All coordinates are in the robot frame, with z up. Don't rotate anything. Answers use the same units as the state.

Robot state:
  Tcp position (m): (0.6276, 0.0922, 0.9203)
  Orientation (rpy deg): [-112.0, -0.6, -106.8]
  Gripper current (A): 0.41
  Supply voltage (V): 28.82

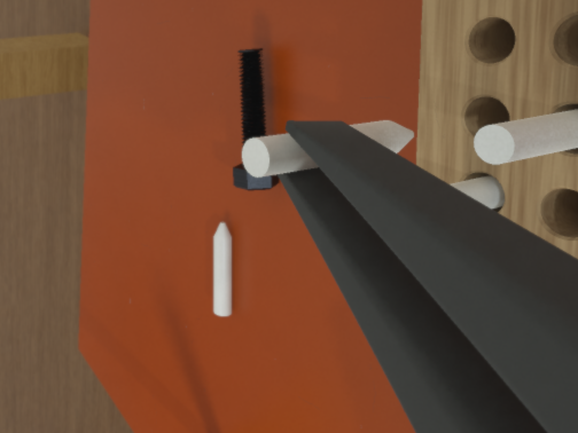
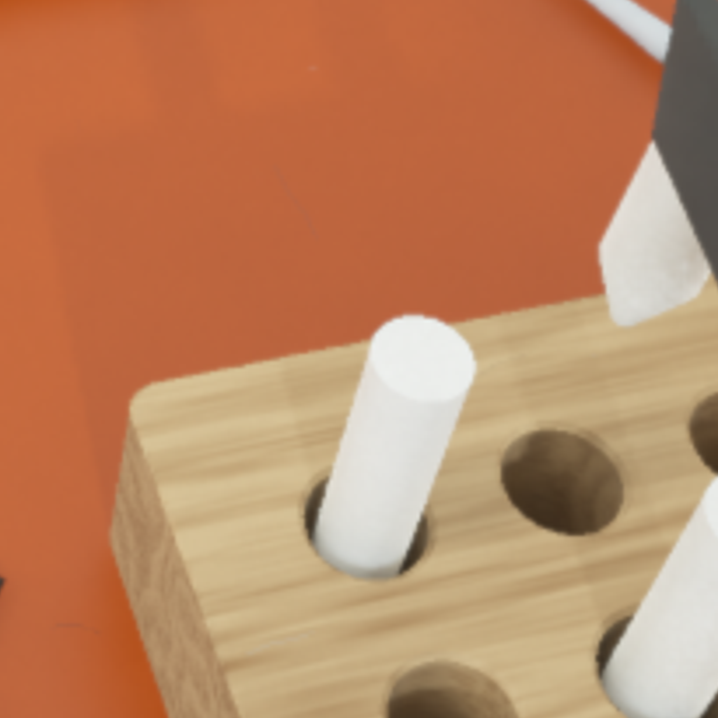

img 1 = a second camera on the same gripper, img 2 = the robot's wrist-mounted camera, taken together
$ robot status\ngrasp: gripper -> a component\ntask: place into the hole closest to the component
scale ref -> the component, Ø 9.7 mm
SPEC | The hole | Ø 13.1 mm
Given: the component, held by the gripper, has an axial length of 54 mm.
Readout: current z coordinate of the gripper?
0.9203
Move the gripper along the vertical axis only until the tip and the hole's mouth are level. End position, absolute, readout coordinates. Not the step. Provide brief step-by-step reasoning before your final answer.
Now at (0.6276, 0.0922, 0.9203)
Move by (0.0000, 0.0000, -0.0284)
x: 0.6276 + 0.0000 = 0.6276
y: 0.0922 + 0.0000 = 0.0922
z: 0.9203 - 0.0284 = 0.8919
So: (0.6276, 0.0922, 0.8919)
